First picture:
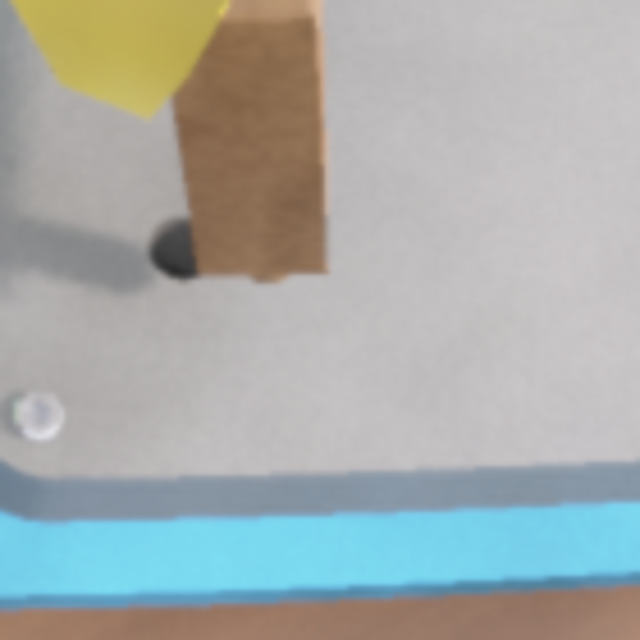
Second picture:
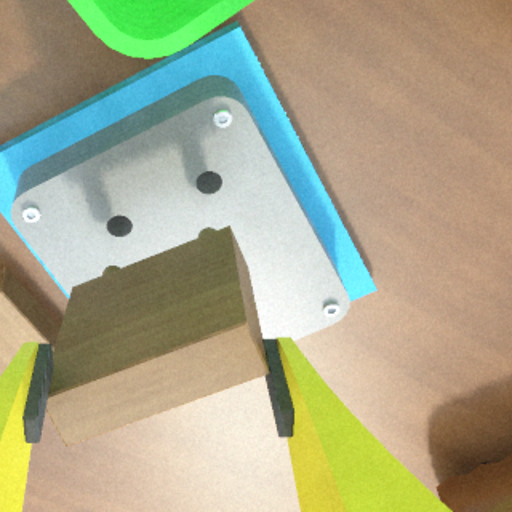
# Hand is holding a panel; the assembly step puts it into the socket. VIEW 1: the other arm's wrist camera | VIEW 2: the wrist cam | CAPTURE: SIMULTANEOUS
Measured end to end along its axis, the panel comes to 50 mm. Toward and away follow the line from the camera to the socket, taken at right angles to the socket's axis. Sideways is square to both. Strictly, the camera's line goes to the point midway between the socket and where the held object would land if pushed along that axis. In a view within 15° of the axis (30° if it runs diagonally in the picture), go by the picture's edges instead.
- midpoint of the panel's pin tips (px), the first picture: [268, 135]
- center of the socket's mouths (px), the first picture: [172, 128]
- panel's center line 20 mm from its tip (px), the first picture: [257, 17]
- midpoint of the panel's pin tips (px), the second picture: [160, 255]
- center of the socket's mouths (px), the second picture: [163, 204]
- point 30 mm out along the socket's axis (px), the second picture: [171, 287]
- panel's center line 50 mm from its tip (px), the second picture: [153, 385]
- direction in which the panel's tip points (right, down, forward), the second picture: [0.03, -0.26, 0.96]
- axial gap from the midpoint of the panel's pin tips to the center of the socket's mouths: 8 mm
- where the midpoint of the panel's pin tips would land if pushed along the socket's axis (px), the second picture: [159, 234]
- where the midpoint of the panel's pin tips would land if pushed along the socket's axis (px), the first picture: [252, 177]
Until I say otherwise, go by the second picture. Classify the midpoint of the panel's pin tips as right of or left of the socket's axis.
left
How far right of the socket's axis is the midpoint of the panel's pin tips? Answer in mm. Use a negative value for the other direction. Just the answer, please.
-2
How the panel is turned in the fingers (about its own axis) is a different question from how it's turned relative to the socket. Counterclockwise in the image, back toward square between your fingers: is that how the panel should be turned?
No
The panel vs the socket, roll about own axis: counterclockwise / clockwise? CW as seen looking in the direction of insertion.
clockwise
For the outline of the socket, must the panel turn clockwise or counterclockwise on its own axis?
counterclockwise
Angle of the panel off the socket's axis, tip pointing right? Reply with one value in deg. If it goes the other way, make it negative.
3
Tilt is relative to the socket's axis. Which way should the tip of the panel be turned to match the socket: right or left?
Left
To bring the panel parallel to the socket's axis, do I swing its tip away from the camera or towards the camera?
towards
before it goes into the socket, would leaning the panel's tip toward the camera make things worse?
no
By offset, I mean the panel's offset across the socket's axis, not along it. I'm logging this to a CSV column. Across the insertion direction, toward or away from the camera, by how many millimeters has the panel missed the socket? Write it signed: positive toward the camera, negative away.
-8
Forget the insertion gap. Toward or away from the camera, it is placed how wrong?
Too far away from the camera
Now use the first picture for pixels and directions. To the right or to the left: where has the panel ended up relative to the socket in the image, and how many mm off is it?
To the right, 8 mm
